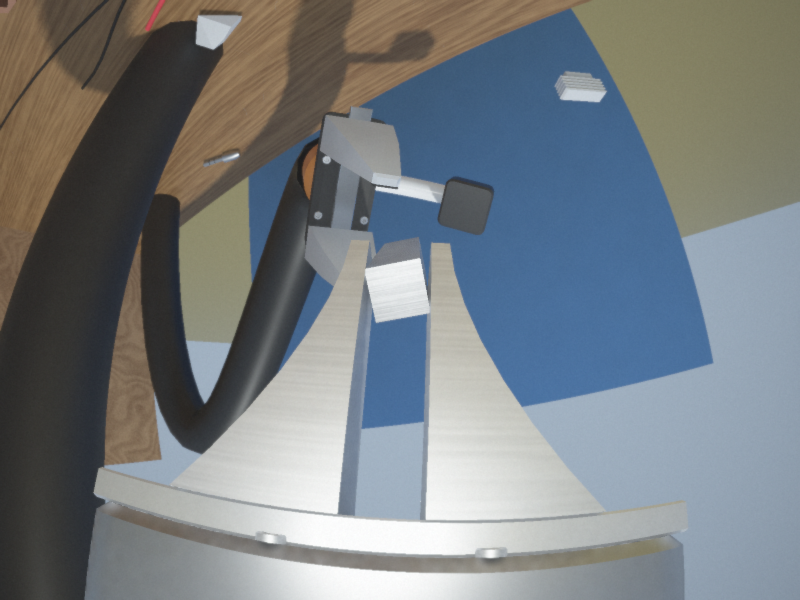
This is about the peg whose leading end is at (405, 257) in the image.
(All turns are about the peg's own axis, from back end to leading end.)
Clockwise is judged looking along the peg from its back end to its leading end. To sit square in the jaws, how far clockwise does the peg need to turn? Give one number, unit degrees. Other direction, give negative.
13

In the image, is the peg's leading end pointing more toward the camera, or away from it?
Away
